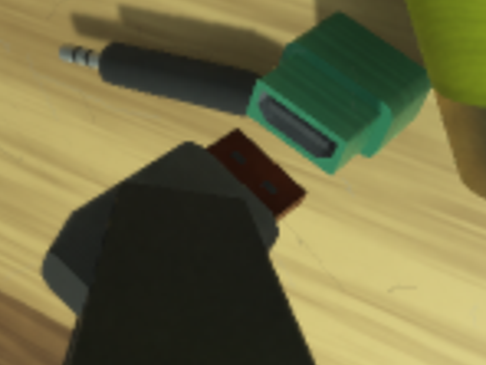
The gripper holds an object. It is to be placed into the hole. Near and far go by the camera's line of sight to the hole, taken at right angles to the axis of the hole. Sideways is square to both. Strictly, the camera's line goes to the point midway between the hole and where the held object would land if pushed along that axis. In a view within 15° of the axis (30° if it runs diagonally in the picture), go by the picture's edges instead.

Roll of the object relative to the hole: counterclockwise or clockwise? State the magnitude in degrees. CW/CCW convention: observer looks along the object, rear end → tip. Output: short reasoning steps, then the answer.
Across its tip, its midline runs from [234, 136] to [303, 201]
Matched to the hole, that would run from [233, 139] to [305, 198]
So it's rolled about 6° clockwise
Final answer: 6° clockwise
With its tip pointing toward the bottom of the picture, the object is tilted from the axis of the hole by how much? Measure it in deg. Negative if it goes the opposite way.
+3
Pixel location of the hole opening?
[295, 128]
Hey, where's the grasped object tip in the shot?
[268, 168]
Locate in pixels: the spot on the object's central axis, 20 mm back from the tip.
[171, 237]
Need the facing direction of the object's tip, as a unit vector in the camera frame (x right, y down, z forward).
[0.59, -0.47, 0.65]
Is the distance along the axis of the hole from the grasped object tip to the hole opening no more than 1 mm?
no
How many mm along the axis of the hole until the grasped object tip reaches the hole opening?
9.2 mm
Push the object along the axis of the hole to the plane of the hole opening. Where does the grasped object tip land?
[304, 139]
